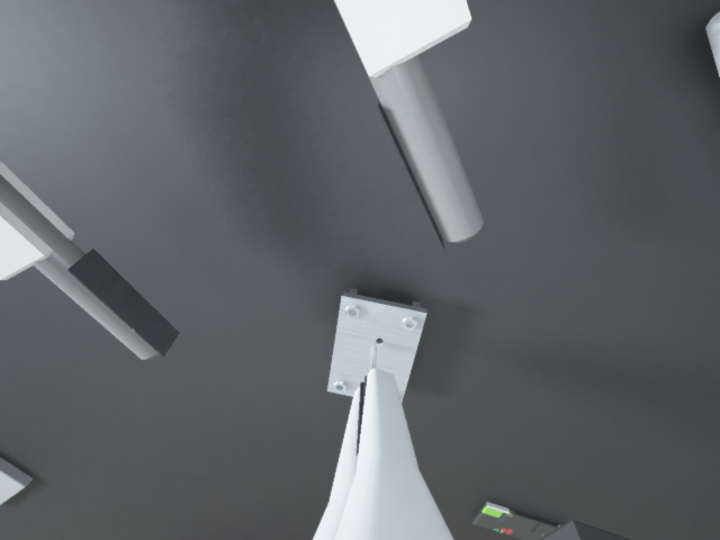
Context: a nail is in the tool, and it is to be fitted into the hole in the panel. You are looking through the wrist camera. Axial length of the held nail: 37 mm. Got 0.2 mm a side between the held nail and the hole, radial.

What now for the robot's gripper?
Swing the nail's back end 6 degrees to the left and 4 degrees nearer to the camera, pivoting on its tip. Shift the nail 2.3 mm to the right and 0.6 mm nearer to the camera. Then push it straight in.
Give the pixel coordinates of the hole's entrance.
(379, 341)
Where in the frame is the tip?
(373, 342)
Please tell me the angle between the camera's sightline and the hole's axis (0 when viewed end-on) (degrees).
37 degrees
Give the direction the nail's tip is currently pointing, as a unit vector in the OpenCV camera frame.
[0.03, -0.53, 0.85]
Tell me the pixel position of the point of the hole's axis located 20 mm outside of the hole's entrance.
(374, 374)
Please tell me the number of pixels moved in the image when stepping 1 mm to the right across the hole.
2.4
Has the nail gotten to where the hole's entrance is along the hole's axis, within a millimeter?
yes
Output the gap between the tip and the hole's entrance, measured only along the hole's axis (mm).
0.2 mm
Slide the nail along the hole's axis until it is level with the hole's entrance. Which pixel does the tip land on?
(374, 341)
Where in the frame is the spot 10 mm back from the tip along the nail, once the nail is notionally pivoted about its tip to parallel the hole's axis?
(371, 357)
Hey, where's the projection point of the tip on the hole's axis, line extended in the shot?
(379, 341)
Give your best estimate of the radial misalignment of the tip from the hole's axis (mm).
2.4 mm
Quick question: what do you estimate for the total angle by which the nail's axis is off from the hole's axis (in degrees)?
7 degrees
